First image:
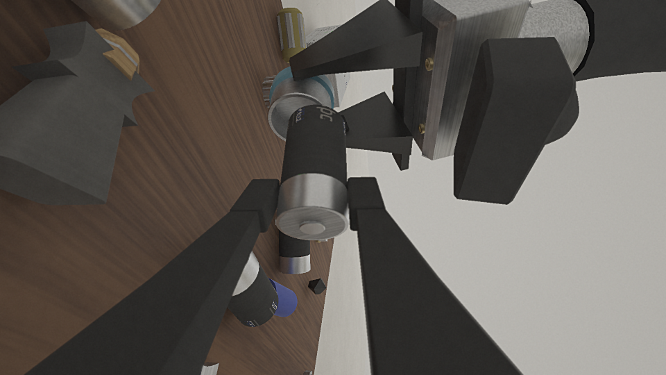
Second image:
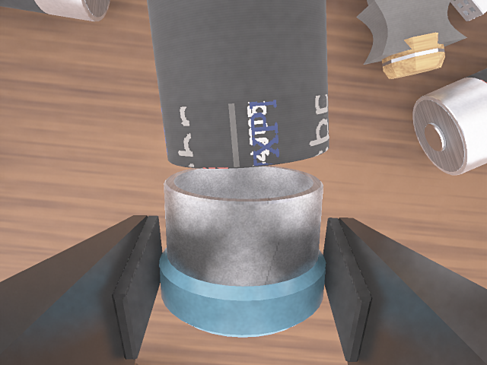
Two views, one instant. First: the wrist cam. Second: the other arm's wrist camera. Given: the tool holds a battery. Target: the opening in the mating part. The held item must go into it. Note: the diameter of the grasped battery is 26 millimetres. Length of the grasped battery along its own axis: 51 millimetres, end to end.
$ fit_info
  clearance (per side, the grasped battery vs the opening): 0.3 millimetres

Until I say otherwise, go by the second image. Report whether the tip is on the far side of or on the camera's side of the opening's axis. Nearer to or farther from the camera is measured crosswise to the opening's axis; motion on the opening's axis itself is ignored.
camera's side
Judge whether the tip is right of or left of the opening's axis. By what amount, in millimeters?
right, 1 mm
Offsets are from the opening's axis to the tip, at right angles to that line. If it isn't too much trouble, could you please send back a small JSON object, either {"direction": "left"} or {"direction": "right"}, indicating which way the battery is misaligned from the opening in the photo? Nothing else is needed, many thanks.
{"direction": "right"}
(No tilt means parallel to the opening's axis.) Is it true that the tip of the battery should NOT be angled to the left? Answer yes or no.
no
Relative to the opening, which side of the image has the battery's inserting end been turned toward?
Right
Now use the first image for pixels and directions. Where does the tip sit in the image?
(316, 127)
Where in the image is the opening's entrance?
(299, 121)
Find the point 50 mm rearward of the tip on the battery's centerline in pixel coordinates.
(312, 225)
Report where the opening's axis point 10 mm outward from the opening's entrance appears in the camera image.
(297, 135)
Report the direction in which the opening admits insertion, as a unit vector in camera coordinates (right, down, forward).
[0.01, -0.77, 0.64]
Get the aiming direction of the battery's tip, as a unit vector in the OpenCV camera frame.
[0.00, -0.82, 0.57]
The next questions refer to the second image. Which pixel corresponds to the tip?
(248, 153)
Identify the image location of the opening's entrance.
(243, 179)
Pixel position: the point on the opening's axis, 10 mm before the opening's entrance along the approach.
(244, 126)
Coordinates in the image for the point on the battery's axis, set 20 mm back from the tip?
(238, 22)
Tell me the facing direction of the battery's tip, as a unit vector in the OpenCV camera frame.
[0.08, 0.97, 0.25]
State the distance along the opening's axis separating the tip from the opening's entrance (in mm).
7 mm
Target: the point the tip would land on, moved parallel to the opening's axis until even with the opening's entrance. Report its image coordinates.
(247, 191)
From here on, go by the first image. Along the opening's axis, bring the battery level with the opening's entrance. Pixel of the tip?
(317, 118)
